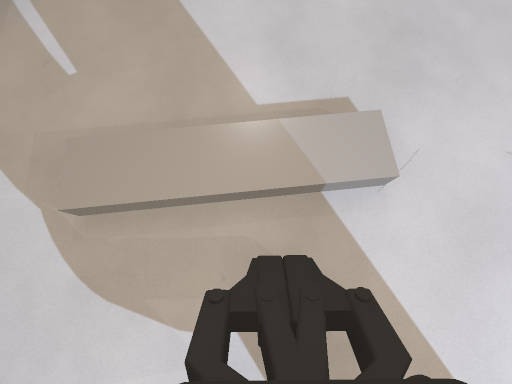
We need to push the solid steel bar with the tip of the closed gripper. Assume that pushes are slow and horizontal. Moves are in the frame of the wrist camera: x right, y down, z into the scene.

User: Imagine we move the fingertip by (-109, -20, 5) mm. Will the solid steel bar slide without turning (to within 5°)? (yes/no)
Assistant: yes

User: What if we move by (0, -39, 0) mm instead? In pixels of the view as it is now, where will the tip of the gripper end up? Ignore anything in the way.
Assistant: (281, 165)

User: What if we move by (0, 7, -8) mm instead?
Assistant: (284, 295)
